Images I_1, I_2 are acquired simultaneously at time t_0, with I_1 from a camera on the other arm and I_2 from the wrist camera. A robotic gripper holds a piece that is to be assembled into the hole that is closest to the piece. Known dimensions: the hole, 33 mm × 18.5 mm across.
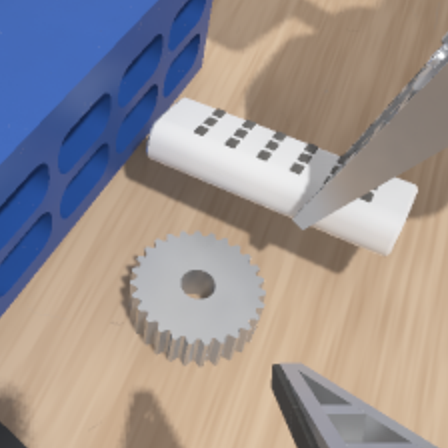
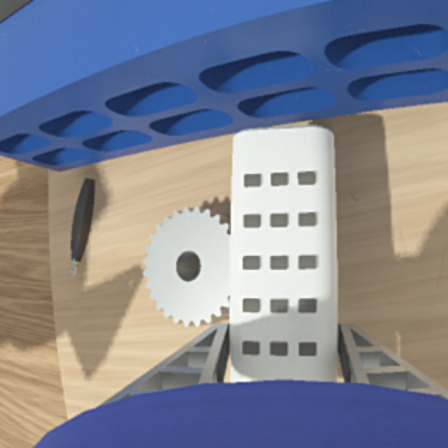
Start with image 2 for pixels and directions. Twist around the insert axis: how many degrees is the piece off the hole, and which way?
14°, clockwise

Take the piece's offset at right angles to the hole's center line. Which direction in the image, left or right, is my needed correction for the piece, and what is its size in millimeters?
Right, 1 mm

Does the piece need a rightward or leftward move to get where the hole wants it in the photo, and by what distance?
Rightward, 1 mm

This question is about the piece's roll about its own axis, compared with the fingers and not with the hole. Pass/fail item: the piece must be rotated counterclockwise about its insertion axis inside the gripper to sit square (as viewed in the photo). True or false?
False

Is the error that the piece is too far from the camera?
No

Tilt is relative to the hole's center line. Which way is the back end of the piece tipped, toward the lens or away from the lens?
Toward the lens

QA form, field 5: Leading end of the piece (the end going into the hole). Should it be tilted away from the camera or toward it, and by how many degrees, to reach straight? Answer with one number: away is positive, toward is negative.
-2°

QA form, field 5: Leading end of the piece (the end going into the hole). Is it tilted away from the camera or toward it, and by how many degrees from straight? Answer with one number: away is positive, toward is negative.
2°
